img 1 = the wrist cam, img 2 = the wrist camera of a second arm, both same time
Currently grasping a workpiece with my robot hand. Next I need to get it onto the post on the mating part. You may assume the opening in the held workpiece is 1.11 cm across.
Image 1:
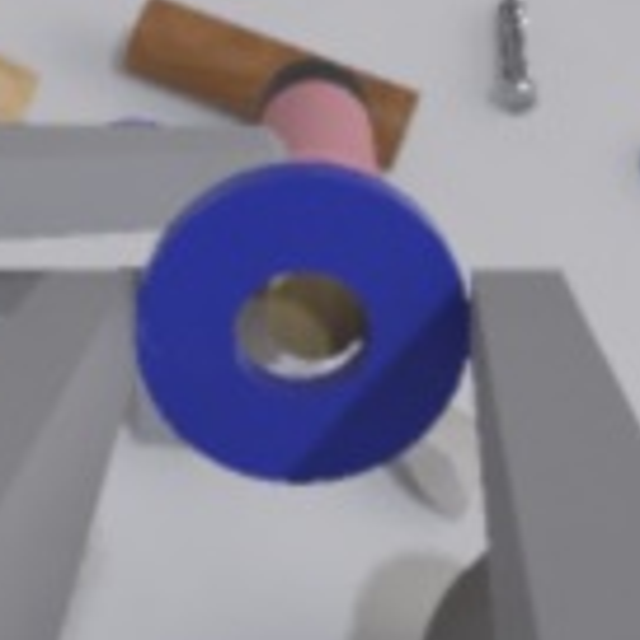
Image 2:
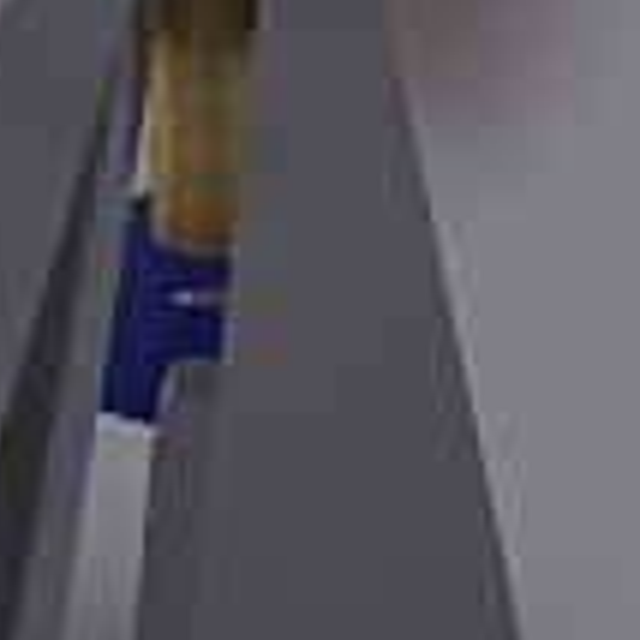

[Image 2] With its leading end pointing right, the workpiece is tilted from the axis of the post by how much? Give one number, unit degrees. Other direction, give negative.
0
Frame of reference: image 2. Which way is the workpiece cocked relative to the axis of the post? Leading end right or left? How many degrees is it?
0°
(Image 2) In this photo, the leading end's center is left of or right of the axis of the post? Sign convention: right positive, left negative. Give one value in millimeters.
0.8
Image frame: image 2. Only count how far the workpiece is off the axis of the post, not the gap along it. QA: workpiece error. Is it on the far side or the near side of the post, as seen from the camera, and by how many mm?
Near side, 1.4 mm
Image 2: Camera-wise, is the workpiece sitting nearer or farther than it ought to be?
nearer
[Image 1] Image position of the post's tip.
(316, 315)
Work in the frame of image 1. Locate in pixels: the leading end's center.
(299, 315)
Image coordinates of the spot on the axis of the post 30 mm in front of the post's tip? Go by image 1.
(318, 484)
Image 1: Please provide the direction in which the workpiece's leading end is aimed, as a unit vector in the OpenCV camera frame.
[0.03, -0.36, 0.93]
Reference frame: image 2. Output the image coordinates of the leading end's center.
(225, 267)
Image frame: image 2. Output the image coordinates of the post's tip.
(213, 230)
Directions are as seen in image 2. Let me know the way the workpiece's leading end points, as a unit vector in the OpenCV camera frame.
[-0.03, -0.94, -0.33]
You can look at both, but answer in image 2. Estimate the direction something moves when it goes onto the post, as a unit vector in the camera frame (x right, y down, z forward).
[-0.02, -0.96, -0.28]
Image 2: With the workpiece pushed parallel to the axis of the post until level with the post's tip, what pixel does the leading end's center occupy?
(225, 239)
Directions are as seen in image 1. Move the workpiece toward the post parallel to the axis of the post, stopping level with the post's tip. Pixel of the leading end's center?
(300, 306)
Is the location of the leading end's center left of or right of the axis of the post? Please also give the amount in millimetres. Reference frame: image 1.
Left, 1.4 mm
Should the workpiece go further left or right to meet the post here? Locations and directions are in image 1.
right
